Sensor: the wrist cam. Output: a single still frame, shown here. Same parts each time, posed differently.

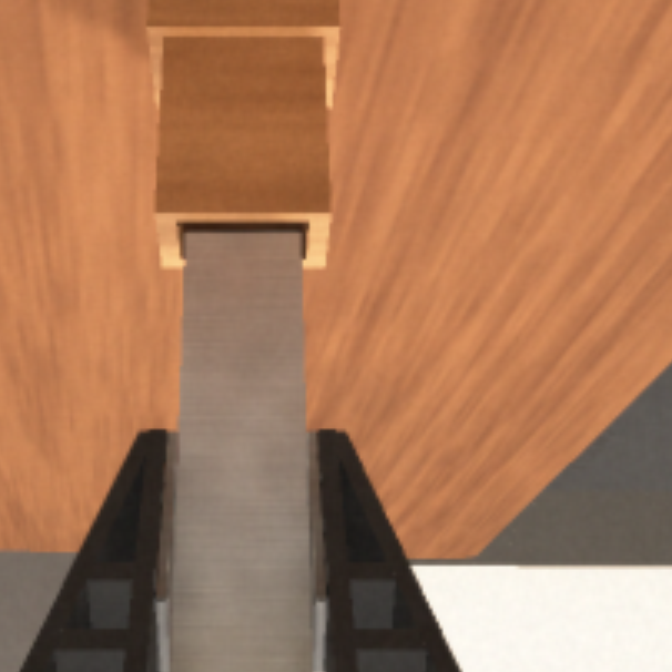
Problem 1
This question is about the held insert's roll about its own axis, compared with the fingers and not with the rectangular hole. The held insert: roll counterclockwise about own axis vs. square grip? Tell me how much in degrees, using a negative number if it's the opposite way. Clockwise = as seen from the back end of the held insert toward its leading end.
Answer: 0
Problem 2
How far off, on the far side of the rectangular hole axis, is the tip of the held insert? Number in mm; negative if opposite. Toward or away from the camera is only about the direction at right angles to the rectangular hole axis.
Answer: 0.0
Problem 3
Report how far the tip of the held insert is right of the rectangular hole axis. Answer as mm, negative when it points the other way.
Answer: 0.0
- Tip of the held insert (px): (243, 242)
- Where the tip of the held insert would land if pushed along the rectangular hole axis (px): (243, 241)

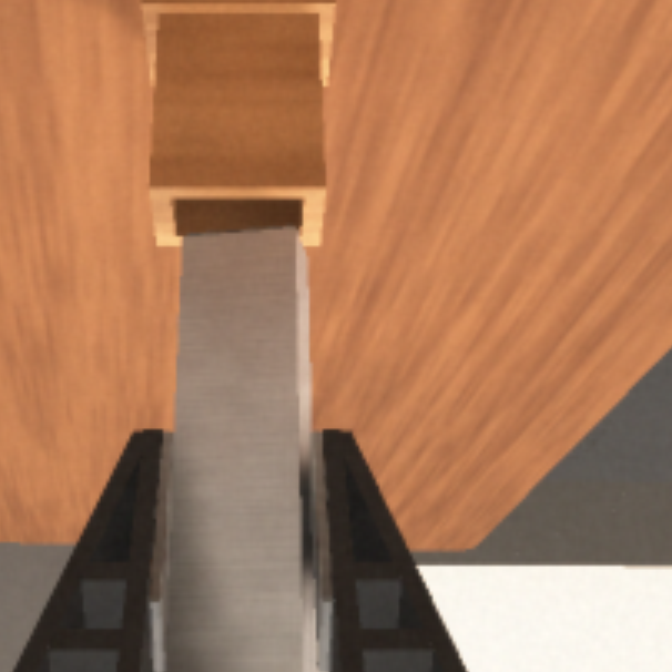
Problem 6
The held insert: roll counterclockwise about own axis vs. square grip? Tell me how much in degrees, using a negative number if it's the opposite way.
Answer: 11
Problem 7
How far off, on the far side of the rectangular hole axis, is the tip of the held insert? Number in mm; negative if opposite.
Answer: 1.9
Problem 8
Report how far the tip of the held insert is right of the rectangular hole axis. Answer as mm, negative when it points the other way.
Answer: 1.0
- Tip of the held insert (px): (246, 242)
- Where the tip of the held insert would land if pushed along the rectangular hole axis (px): (246, 224)

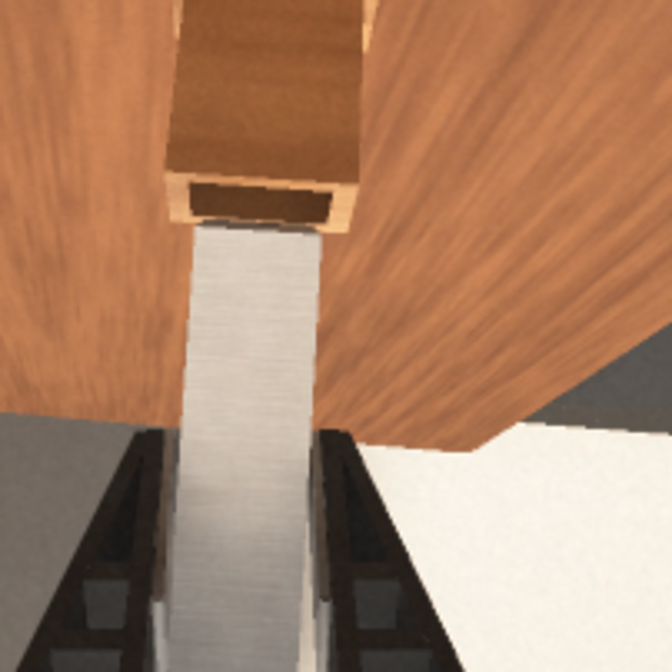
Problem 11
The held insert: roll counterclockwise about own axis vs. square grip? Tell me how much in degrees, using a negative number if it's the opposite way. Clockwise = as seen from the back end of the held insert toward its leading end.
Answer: 2
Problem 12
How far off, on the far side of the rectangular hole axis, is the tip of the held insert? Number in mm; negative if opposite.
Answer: 2.2
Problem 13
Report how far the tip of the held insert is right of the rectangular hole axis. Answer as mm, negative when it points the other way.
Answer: 0.1
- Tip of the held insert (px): (259, 223)
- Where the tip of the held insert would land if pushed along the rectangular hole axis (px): (260, 210)

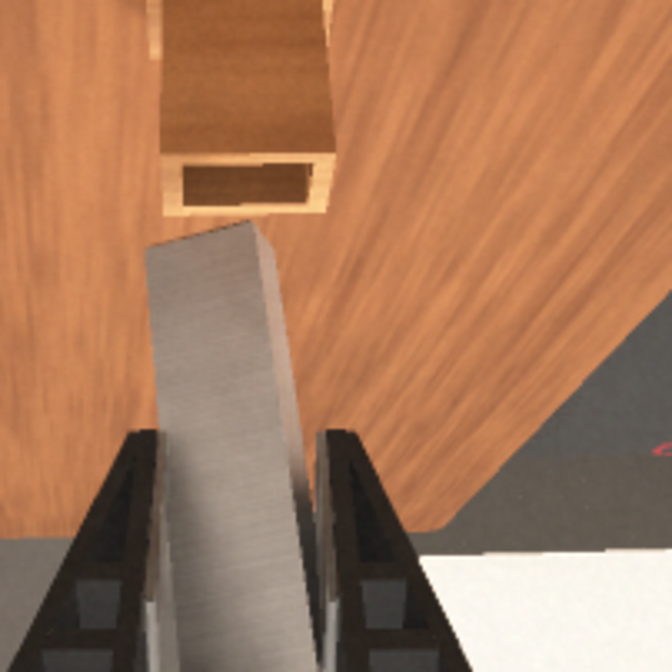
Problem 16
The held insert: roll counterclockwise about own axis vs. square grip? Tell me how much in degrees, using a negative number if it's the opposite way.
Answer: 17
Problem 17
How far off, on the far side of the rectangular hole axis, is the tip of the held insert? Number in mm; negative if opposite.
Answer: 3.6
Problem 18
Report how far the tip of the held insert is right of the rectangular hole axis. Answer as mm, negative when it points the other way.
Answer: -4.8
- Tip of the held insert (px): (209, 243)
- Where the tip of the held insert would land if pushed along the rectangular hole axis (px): (208, 199)
